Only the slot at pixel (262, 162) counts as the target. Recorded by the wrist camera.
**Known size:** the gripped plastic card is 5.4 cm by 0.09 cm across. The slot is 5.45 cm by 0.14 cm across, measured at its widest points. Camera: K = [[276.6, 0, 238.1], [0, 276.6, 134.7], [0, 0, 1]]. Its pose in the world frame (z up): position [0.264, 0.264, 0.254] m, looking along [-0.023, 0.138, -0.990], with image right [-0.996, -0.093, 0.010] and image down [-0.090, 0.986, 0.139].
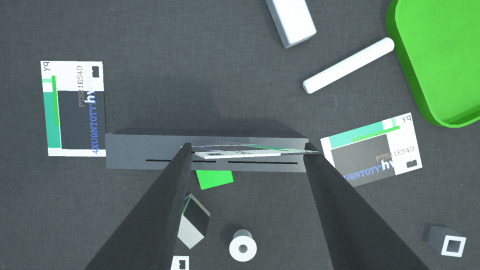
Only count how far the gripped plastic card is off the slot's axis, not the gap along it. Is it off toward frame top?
Yes

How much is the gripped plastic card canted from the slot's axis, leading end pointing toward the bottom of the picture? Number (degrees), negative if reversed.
7.2

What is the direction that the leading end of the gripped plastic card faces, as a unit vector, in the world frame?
[0.29, 0.15, -0.95]

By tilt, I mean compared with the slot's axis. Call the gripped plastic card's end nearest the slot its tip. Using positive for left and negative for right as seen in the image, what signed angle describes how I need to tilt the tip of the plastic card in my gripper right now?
-17.6°

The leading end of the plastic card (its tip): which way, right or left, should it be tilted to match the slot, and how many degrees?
Right, 17.6°

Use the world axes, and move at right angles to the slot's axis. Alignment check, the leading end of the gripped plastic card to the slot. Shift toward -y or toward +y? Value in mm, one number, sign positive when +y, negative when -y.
12

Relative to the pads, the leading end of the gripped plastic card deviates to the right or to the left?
left

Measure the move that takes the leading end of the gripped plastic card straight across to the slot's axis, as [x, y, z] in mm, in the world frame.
[-34.8, 12.3, 0.0]

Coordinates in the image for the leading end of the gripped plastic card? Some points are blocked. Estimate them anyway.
(218,146)

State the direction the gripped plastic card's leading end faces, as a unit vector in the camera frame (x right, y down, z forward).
[-0.31, -0.01, 0.95]

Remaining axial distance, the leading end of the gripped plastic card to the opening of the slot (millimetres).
Can't tell exactly from nearly end-on: probably 0 to 16 mm. A look from the side would help.

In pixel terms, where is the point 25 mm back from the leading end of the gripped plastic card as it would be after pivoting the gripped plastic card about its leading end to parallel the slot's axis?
(216,153)

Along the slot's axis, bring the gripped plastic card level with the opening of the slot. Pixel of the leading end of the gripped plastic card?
(219,143)
